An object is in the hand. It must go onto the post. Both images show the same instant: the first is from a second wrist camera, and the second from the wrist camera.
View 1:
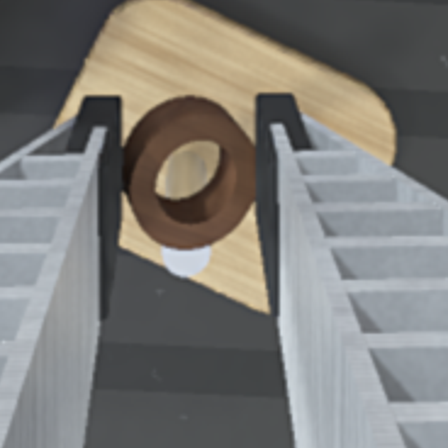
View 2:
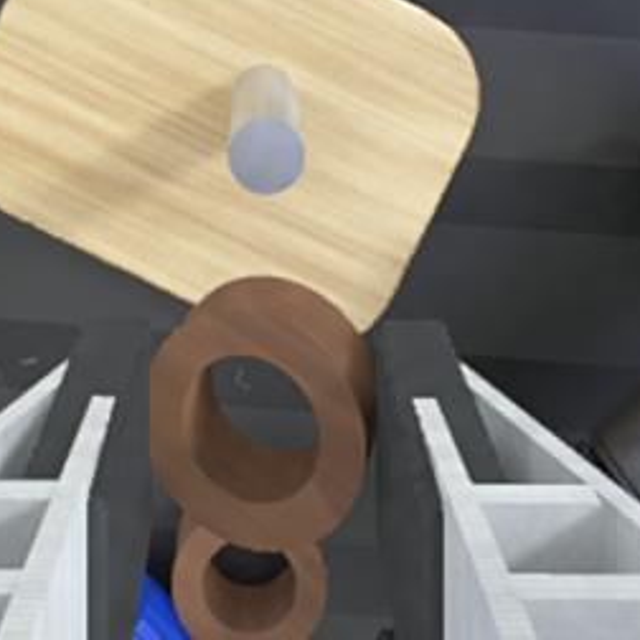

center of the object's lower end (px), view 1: [181, 158]
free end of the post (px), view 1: [186, 252]
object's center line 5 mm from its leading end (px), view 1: [191, 173]
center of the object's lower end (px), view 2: [274, 383]
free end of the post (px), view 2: [266, 156]
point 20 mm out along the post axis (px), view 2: [268, 230]
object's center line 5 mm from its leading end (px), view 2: [259, 411]
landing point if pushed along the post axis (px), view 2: [273, 342]
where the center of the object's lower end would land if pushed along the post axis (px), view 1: [182, 137]
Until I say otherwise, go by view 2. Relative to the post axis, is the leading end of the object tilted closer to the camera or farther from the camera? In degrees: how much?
farther, 2°
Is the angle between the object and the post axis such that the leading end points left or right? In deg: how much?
right, 17°
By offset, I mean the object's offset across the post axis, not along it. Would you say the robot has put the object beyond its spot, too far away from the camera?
Yes
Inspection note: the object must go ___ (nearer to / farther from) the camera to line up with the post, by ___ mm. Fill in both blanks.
Nearer to, 19.0 mm
